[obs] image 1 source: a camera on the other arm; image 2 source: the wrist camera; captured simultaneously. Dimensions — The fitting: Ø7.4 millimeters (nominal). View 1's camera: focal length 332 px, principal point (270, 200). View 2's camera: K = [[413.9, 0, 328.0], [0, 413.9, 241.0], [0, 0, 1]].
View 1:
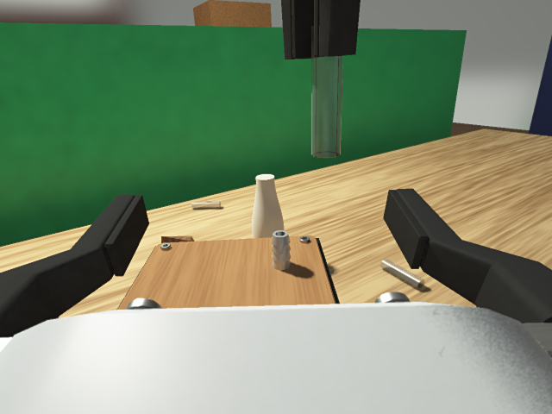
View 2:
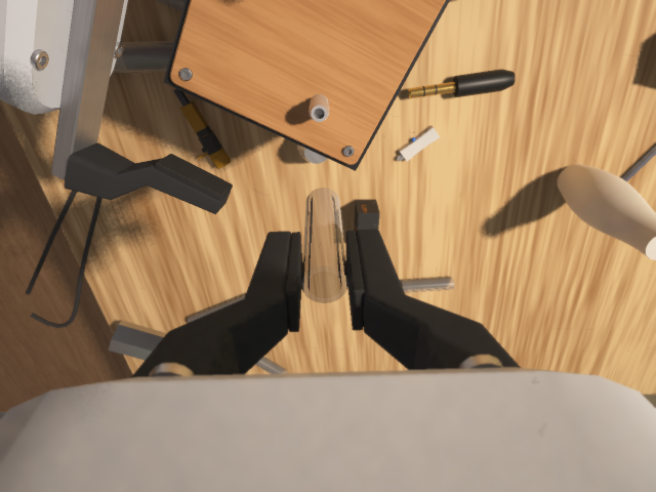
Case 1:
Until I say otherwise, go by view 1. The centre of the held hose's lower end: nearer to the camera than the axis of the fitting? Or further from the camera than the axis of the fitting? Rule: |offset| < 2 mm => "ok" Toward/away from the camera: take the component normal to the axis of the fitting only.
Further
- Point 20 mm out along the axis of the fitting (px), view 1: (278, 183)
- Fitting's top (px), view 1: (280, 233)
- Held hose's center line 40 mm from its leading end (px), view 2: (324, 277)
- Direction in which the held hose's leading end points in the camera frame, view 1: [0.05, 0.93, 0.37]
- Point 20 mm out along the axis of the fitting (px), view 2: (319, 130)
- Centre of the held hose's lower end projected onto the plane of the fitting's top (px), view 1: (325, 219)
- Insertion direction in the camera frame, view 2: [-0.02, -0.52, 0.85]
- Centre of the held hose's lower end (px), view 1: (325, 154)
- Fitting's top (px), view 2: (319, 113)
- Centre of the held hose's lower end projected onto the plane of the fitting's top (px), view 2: (322, 170)
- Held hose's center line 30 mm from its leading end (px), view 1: (327, 68)
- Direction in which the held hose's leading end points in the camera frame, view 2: [-0.02, -0.52, 0.85]
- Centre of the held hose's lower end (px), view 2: (322, 202)
